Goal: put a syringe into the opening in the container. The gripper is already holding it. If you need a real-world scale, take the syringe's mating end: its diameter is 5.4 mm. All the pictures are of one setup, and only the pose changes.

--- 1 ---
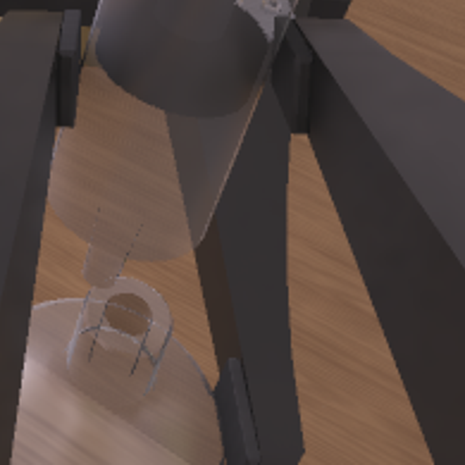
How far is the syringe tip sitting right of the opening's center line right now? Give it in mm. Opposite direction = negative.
-4.8

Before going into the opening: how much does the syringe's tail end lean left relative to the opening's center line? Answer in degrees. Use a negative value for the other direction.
-1

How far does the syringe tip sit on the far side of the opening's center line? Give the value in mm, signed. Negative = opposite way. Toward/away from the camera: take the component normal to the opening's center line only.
+0.8

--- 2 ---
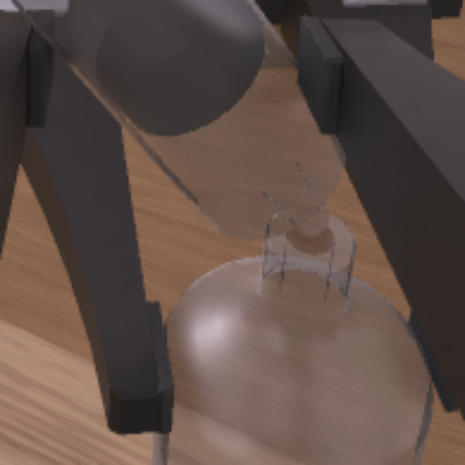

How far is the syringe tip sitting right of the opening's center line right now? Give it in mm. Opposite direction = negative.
+0.1

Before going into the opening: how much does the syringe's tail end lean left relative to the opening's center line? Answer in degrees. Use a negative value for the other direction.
+29

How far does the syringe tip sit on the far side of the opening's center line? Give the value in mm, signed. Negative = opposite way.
-0.3

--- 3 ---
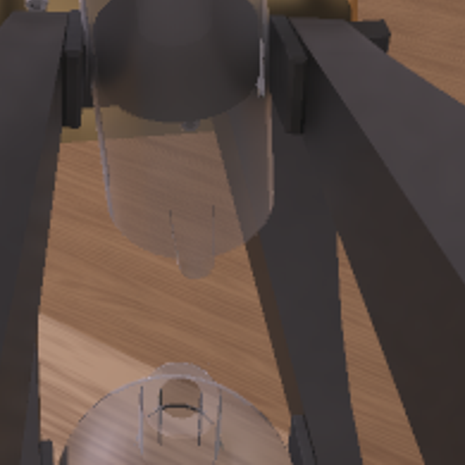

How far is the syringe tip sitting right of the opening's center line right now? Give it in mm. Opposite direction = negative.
+1.2

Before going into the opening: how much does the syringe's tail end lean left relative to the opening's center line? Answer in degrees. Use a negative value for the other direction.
+5

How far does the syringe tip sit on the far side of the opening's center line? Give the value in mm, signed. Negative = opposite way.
+0.6

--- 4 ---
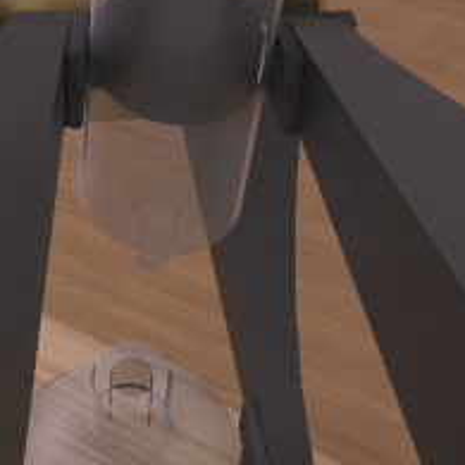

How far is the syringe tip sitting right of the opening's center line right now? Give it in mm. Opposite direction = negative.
+1.5

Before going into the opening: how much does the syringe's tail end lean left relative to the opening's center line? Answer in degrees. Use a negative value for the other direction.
-3

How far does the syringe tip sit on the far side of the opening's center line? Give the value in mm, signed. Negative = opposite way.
+0.1

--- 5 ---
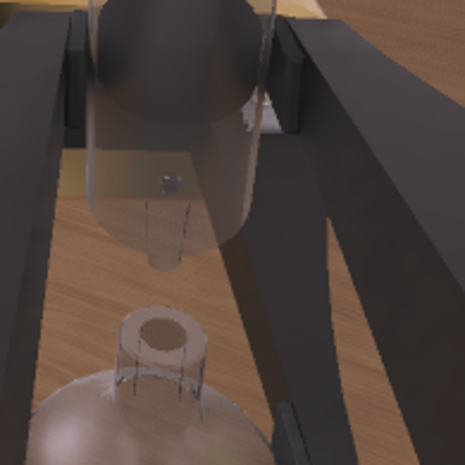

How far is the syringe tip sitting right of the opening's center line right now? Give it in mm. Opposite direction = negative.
-1.1

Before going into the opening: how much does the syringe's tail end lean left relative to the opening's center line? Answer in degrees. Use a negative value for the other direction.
+2

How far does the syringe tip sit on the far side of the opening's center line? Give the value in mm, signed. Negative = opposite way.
+2.0

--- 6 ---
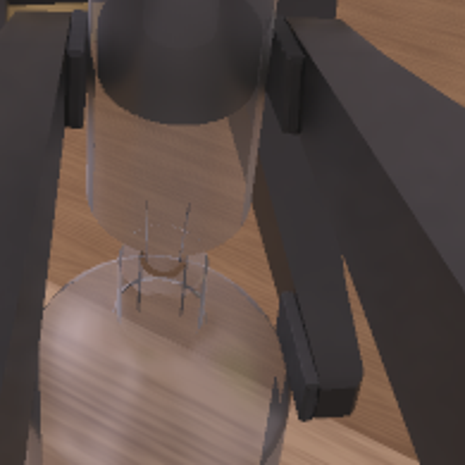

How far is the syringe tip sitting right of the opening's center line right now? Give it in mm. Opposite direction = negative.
0.0

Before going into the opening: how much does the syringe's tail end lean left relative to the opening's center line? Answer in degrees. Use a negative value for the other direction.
0

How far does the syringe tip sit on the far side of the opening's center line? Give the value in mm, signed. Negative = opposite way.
0.0
